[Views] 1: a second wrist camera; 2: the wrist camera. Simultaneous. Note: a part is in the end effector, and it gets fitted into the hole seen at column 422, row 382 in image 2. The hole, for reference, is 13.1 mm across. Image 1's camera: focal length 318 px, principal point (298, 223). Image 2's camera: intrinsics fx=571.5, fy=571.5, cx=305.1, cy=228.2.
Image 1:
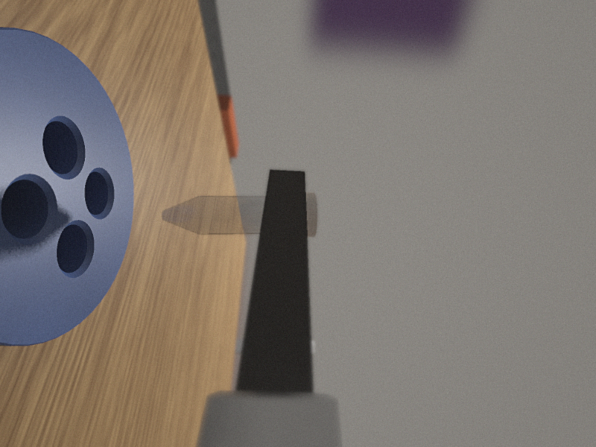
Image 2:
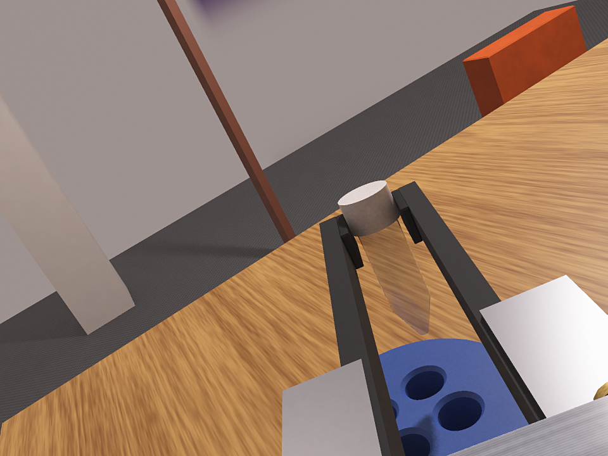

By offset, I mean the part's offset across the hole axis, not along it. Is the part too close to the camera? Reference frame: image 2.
Yes.

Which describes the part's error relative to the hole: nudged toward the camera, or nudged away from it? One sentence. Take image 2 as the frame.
It's nudged toward the camera.

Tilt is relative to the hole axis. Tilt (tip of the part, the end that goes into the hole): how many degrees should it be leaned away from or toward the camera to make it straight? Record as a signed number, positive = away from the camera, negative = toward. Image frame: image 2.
5°

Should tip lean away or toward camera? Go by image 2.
away
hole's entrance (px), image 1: (100, 193)
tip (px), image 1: (163, 215)
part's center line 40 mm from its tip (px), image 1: (288, 214)
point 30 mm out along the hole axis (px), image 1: (200, 197)
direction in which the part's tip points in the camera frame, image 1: [-0.99, 0.01, -0.11]
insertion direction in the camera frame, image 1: [-1.00, -0.04, -0.04]
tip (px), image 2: (424, 332)
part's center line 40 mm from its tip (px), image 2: (373, 218)
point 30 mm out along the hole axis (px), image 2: (387, 307)
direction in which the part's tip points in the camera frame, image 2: [0.42, 0.87, 0.26]
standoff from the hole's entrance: 17 mm
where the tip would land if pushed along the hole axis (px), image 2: (443, 374)
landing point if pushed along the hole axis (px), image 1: (107, 213)
